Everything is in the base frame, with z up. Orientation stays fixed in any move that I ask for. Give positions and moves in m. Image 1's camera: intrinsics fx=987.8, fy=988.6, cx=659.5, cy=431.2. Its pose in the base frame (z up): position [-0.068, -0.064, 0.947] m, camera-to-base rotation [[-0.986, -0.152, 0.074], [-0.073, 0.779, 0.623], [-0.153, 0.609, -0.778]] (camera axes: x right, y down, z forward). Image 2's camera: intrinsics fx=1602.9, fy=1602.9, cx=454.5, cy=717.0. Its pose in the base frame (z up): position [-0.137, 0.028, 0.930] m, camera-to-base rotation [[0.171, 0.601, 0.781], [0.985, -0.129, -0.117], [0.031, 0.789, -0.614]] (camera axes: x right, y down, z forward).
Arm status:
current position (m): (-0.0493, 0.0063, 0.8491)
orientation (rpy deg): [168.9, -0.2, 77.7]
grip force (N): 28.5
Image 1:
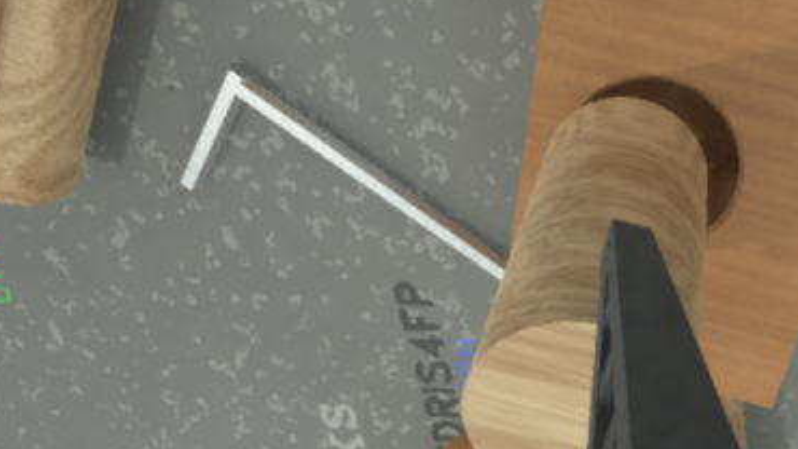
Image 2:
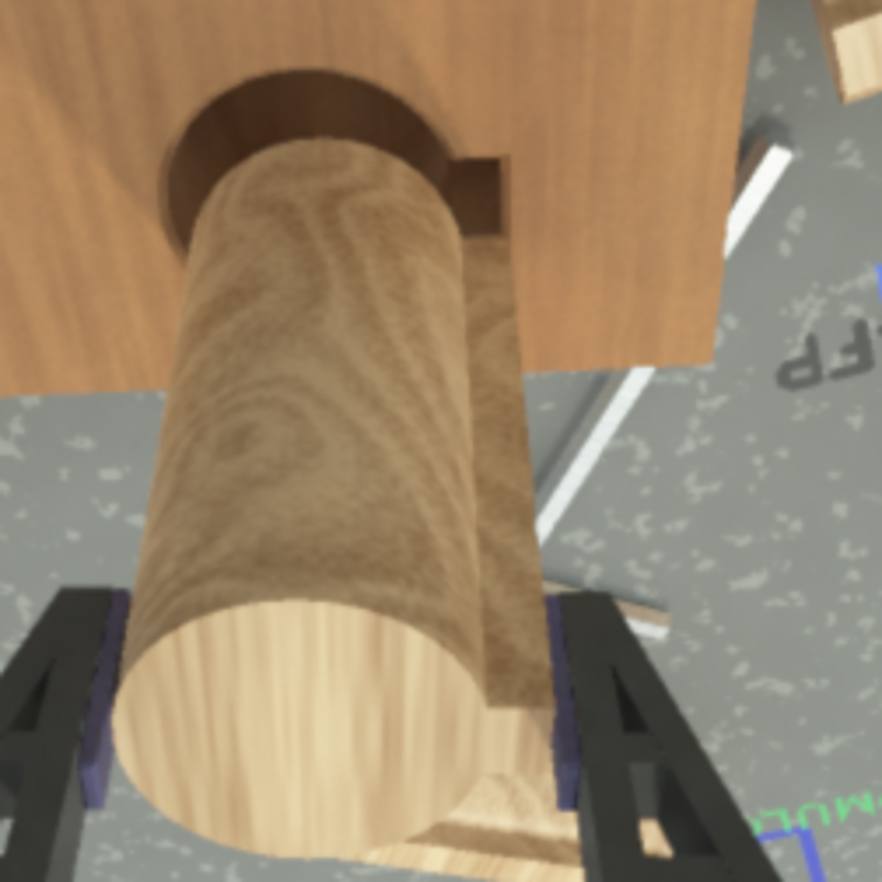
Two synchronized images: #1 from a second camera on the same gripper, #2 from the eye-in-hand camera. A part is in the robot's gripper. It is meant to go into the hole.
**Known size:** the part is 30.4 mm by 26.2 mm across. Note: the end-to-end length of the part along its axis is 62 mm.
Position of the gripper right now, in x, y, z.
(-0.0493, 0.0063, 0.8491)

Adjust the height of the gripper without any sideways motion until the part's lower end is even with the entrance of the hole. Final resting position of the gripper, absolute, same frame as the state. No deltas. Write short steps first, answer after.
Now at (-0.0493, 0.0063, 0.8491)
Move by (0.0000, 0.0000, -0.0042)
x: -0.0493 + 0.0000 = -0.0493
y: 0.0063 + 0.0000 = 0.0063
z: 0.8491 - 0.0042 = 0.8449
Answer: (-0.0493, 0.0063, 0.8449)
